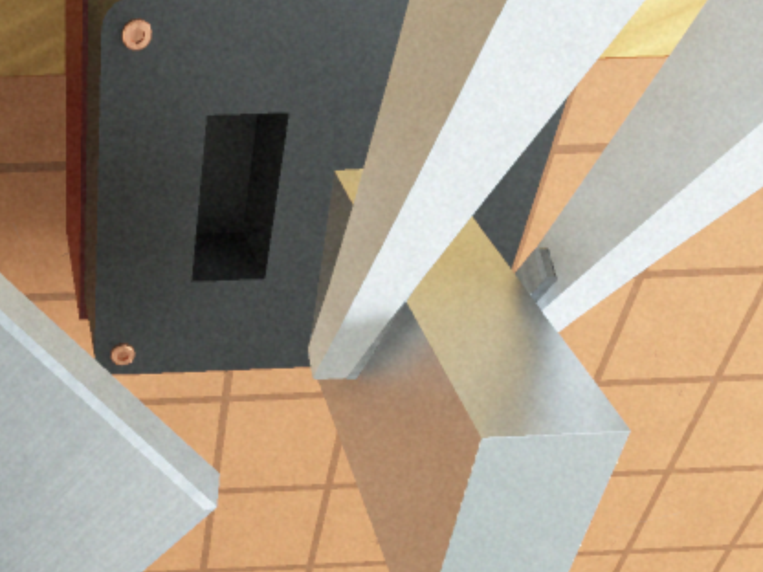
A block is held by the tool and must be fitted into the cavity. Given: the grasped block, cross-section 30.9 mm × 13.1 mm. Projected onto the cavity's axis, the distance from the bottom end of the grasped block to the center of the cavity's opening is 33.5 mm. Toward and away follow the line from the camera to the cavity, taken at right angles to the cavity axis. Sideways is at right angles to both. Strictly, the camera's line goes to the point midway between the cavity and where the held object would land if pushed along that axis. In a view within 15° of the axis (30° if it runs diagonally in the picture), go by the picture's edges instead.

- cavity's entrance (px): (237, 202)
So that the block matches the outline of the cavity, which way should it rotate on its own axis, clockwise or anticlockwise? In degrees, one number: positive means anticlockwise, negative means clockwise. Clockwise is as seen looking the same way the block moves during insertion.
-3
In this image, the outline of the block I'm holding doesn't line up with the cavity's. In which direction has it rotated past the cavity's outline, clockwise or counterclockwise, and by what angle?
Counterclockwise, 3°.
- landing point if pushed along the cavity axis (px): (303, 172)
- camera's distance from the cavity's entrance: 17.3 cm
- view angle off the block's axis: 36°
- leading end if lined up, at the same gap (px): (286, 300)
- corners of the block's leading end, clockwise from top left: (334, 170), (433, 164), (393, 350), (308, 354)
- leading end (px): (366, 266)
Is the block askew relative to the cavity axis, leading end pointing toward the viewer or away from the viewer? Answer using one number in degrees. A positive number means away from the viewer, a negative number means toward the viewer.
0
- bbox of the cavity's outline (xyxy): [191, 112, 289, 281]
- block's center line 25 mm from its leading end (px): (420, 371)
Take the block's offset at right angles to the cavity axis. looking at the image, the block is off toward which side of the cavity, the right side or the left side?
the right side
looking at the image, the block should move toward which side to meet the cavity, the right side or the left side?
the left side
